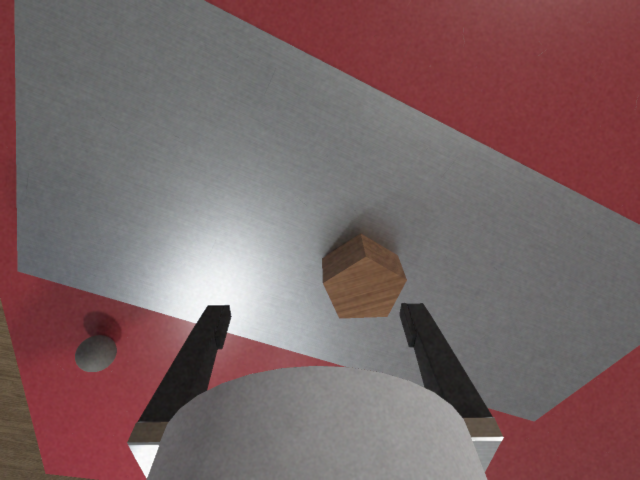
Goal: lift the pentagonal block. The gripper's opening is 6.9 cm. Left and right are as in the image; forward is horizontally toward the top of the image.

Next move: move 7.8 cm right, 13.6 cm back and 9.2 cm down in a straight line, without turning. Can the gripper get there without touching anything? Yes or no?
Yes
